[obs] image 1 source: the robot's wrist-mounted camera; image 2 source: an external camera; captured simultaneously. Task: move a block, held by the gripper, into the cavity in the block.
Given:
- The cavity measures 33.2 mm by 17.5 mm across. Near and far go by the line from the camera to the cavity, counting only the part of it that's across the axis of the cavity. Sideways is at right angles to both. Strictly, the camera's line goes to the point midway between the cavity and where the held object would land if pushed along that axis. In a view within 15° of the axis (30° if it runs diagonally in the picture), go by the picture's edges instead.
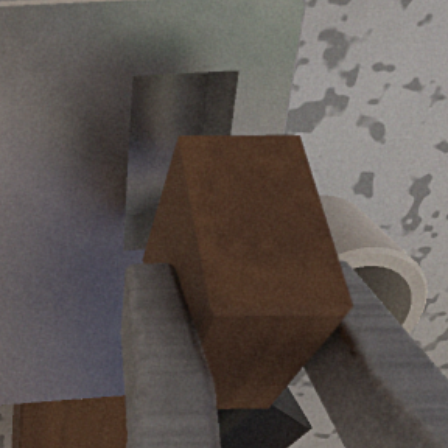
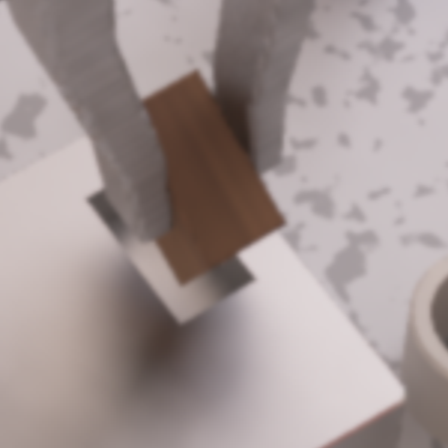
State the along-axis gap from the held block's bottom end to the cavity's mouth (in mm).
15 mm
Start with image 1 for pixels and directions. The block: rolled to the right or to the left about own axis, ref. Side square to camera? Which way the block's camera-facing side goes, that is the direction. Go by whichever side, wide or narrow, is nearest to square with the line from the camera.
Right
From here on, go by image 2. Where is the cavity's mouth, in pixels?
x=170, y=238
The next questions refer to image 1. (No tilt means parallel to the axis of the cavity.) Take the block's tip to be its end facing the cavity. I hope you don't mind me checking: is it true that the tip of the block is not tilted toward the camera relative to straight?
No
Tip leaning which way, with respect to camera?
Toward the camera.
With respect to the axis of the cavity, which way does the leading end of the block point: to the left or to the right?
Right
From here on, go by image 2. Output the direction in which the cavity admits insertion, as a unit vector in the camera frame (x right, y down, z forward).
[0.00, 0.64, 0.77]
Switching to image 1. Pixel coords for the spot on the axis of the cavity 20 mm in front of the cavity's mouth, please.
x=215, y=222
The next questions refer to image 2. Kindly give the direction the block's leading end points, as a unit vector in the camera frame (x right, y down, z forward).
[-0.18, 0.25, 0.95]
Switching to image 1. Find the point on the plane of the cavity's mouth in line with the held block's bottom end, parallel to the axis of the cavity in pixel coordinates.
x=183, y=161
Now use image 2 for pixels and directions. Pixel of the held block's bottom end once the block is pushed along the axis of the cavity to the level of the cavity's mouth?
x=172, y=233
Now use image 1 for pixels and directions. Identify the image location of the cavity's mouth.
x=177, y=166
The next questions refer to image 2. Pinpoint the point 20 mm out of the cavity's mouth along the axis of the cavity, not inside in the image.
x=172, y=179
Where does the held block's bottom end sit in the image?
x=173, y=190
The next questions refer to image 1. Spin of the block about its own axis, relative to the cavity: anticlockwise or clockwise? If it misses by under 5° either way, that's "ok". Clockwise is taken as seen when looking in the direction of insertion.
ok
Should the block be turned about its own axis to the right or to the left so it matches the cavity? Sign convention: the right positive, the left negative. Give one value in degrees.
0
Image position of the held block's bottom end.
x=211, y=200
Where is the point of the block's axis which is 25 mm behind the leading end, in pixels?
x=242, y=350
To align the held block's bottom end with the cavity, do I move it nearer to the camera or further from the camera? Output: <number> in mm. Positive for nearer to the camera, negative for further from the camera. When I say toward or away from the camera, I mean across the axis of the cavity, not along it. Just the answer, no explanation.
0
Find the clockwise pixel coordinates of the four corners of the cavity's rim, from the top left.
x=132, y=76, x=239, y=70, x=216, y=244, x=123, y=250
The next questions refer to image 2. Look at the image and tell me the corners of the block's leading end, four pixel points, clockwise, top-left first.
x=98, y=138, x=166, y=100, x=249, y=243, x=181, y=282
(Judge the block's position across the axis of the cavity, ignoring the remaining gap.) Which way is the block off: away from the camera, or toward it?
away
